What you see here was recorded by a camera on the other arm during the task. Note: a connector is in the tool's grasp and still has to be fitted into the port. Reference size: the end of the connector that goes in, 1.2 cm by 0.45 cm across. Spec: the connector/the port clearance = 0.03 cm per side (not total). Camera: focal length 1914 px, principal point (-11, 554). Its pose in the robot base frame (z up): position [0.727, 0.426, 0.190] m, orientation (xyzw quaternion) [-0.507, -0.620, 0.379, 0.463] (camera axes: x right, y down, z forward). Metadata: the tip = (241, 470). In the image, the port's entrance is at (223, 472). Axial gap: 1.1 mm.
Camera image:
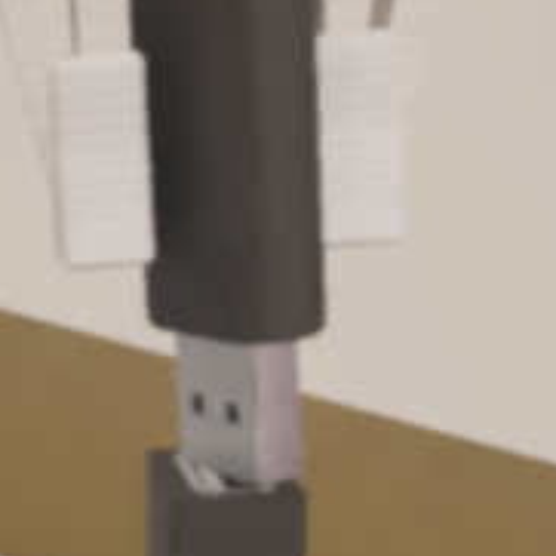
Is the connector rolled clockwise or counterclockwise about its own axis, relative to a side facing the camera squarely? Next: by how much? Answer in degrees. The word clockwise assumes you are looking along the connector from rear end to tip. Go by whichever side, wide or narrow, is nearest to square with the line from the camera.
33° counterclockwise
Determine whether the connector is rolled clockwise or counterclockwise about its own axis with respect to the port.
counterclockwise
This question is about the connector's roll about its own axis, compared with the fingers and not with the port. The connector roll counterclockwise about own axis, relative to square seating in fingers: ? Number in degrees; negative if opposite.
25
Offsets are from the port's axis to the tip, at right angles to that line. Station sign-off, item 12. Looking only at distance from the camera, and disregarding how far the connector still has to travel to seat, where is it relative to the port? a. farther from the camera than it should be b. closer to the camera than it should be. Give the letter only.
b
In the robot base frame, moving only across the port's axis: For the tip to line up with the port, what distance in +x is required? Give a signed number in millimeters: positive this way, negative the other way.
-4.0
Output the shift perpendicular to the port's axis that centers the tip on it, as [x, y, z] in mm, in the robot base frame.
[-4.0, -1.2, -0.3]
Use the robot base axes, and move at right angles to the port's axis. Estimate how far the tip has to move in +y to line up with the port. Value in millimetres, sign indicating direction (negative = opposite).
-1.2
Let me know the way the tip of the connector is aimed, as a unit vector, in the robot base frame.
[0.00, 0.27, -0.96]
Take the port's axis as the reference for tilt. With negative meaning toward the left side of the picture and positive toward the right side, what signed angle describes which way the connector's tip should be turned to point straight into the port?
-4°
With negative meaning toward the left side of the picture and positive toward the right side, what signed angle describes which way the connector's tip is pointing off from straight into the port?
+4°
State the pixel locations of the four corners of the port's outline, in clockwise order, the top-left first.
(184, 456), (240, 454), (264, 488), (205, 490)
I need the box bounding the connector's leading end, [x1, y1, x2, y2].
[180, 454, 304, 487]
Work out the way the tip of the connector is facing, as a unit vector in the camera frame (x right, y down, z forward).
[0.08, 0.96, 0.27]
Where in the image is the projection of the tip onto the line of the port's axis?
(223, 459)
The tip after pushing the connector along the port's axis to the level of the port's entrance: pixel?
(240, 483)
